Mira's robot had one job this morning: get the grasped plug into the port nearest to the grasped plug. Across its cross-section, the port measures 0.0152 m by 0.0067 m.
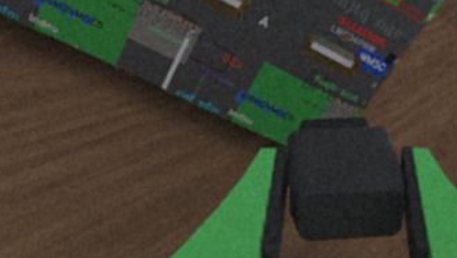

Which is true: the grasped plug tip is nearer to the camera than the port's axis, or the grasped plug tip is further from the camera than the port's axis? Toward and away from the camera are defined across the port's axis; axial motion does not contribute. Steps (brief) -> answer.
Tip at (333, 130), port at (332, 56)
Gap along the axis ≈ 30.5 mm
Pushed straight in, it lands at (335, 62)
Its miss has a component of 5.6 px further from the camera
Scale that way ≈ 3.51 px/mm
Offset = 5.6 / 3.51 = 1.6 mm
Final answer: Further

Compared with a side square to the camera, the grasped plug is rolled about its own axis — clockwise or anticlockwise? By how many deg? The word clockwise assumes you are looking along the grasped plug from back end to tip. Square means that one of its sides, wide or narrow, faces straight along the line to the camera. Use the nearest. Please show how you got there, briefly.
Across its tip, its midline runs from (299, 131) to (367, 128)
Square to the camera, that would run from (300, 137) to (367, 123)
So it's rolled about 10° clockwise
Final answer: 10° clockwise

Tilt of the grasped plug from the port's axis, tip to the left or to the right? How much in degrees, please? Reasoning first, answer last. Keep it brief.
Tip at (333, 130)
20 mm back along its center line: (344, 183)
If it were straight, that would be at (332, 192)
The difference has a component of 11.7 px to the right
At about 5.45 px/mm, that's 11.7 / 5.45 = 2.1 mm
Its back end leans asin(2.1 / 20) = 6° that way, so its tip points to the left
Final answer: 6° left

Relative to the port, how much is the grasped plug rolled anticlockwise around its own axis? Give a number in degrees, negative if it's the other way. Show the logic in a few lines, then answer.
Across its tip, its midline runs from (299, 131) to (367, 128)
Matched to the port, that would run from (303, 116) to (362, 143)
So it's rolled about 30° anticlockwise
Final answer: 30

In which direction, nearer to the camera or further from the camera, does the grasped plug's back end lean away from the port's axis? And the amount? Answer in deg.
6° nearer

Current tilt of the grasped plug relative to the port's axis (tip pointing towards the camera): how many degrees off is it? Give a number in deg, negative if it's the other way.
-6

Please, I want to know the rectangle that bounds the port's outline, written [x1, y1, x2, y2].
[299, 31, 364, 79]

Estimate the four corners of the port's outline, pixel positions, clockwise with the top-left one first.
(312, 31), (364, 60), (350, 79), (299, 53)

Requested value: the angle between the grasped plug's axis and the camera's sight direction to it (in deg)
29
